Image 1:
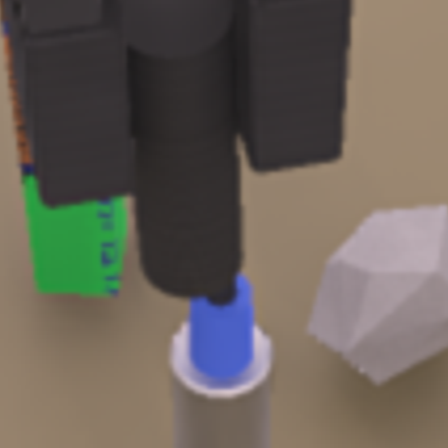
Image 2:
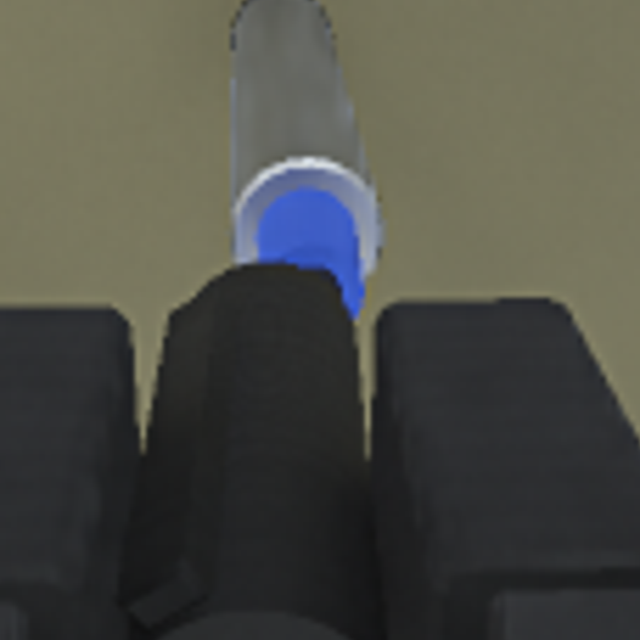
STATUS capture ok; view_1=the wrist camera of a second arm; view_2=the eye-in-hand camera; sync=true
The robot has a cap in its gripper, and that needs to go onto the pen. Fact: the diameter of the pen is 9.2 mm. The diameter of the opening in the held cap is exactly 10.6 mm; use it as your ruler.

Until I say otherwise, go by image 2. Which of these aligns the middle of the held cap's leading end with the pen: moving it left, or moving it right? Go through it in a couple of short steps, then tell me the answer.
Leading end at (269, 344), pen at (319, 335)
Gap along the axis ≈ 0.4 mm
Pushed straight on, it lands at (268, 342)
Its miss has a component of 50.9 px left
Scale that way ≈ 12.98 px/mm
Offset = 50.9 / 12.98 = 3.9 mm
=> Right
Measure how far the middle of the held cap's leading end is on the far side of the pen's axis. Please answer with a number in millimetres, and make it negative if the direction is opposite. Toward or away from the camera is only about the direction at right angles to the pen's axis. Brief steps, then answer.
Image 2: leading end at (269, 344), pen at (319, 335)
Image 1: leading end at (191, 257), pen at (220, 251)
Let g be the gap along the axis, d the offset away from image 2's camera, and s the offset to the right in image 2
s ≈ -3.9 mm
In image 2 it looks 0.1 mm out along the axis: 0.38 g + 0.92 d + 0.04 s = 0.1
In image 1 it looks -0.8 mm out along the axis: 0.6 g - 0.77 d + 0.22 s = -0.8
Solving: g = 0.3 mm, d = 0.2 mm
=> +0.2
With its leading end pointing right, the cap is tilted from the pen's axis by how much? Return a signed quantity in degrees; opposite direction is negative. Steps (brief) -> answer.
Leading end at (269, 344)
30 mm back along its center line: (261, 546)
If it were straight, that would be at (278, 541)
The difference has a component of 17.0 px left
At about 16.99 px/mm, that's 17.0 / 16.99 = 1.0 mm
Its tail end leans asin(1.0 / 30) = 2° that way, so its leading end points right
=> +2
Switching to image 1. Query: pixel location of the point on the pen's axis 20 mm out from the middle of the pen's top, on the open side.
(219, 153)
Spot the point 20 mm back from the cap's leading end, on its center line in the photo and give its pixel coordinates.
(184, 161)
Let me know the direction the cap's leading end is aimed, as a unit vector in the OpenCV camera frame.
[0.06, 0.53, 0.85]
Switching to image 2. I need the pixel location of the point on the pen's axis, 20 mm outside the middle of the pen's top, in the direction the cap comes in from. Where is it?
(334, 452)
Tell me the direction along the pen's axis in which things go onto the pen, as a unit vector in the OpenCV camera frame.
[-0.05, -0.53, 0.85]
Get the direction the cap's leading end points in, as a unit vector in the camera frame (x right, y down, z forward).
[-0.02, -0.54, 0.84]
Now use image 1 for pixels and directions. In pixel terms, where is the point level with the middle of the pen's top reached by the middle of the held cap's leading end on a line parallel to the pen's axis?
(191, 259)
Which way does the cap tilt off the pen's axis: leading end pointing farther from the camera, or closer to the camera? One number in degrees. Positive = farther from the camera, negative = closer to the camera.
+1
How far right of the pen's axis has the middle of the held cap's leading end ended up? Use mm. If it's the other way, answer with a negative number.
-3.7
